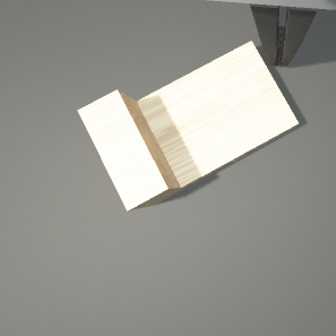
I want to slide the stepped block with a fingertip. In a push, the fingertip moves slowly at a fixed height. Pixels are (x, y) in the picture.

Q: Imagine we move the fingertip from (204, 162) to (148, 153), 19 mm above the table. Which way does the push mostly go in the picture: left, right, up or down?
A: left

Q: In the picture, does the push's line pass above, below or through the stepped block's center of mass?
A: Below it

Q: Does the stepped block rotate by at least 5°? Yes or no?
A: Yes
